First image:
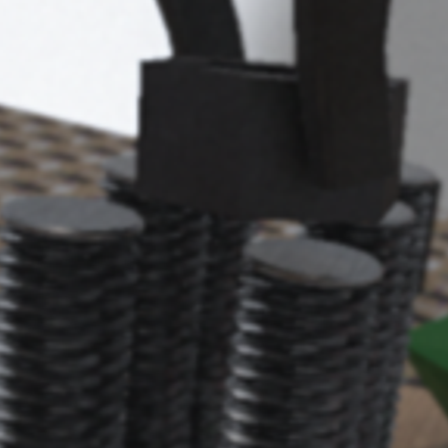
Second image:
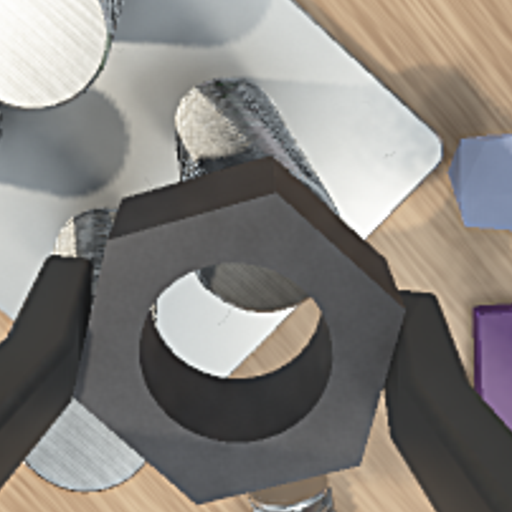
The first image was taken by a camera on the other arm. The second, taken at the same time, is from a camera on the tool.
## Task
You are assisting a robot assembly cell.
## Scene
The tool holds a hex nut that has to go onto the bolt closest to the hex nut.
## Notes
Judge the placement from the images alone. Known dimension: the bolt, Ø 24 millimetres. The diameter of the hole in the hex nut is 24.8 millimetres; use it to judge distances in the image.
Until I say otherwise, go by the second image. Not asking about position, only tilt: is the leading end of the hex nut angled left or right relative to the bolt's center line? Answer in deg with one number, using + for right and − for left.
4.4
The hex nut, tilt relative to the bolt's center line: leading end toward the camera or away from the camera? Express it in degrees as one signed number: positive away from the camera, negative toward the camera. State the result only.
0.0
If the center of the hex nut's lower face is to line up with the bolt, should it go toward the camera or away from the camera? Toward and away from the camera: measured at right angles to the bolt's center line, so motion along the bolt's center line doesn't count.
Toward
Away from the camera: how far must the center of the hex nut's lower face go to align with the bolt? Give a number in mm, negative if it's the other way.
-4.6
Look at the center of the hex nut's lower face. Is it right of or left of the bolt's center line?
Left
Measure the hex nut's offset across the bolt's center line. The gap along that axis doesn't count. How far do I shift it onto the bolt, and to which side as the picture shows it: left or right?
6.5 mm to the right
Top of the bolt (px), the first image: [314, 256]
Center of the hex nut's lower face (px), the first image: [272, 199]
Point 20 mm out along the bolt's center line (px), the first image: [331, 134]
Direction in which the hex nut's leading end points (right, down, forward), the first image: [-0.10, 0.96, 0.27]
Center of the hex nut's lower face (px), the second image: [235, 299]
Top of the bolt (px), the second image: [265, 241]
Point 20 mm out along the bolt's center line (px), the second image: [280, 284]
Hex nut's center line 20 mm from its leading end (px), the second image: [235, 353]
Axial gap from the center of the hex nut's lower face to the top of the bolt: 8.2 mm
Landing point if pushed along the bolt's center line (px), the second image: [231, 281]
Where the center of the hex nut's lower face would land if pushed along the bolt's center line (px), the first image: [266, 248]
